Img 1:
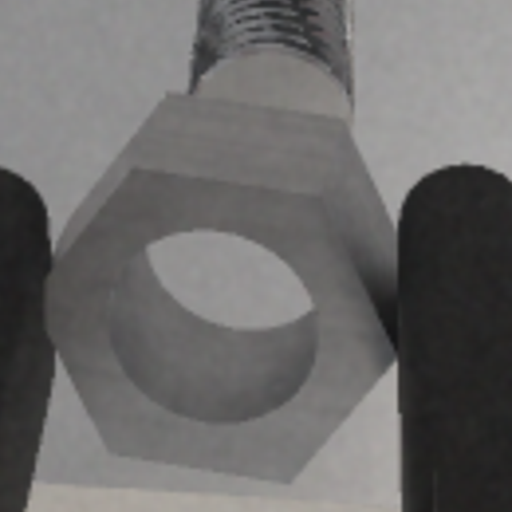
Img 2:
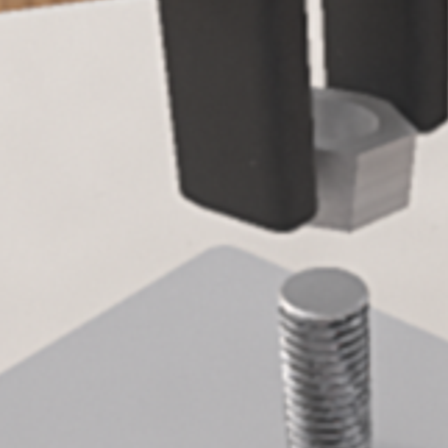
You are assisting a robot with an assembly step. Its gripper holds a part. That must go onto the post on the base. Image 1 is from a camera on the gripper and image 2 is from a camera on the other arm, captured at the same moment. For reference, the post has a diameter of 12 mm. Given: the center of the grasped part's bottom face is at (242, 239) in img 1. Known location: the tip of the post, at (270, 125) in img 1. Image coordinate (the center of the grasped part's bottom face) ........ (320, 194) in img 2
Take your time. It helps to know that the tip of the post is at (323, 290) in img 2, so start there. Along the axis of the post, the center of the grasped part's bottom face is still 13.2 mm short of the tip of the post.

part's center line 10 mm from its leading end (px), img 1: (213, 326)
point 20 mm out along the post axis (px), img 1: (261, 288)
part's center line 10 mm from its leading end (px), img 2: (326, 119)
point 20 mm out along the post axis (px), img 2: (317, 152)
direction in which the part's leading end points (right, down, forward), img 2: [-0.13, 0.86, 0.50]
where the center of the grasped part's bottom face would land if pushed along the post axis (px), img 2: (324, 283)
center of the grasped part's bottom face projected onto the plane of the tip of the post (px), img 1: (250, 136)
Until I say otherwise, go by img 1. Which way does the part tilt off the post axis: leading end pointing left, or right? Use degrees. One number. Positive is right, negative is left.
8
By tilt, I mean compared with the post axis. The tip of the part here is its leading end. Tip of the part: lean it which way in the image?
Left
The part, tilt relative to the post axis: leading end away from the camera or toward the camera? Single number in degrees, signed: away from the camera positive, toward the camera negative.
1
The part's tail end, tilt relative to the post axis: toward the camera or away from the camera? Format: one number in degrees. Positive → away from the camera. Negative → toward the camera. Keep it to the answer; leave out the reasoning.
-1
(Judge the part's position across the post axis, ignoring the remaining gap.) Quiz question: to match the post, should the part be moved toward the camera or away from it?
Toward it
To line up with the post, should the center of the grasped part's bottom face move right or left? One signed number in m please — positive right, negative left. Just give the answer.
0.001
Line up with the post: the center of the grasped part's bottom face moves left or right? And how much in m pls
right, 0.001 m
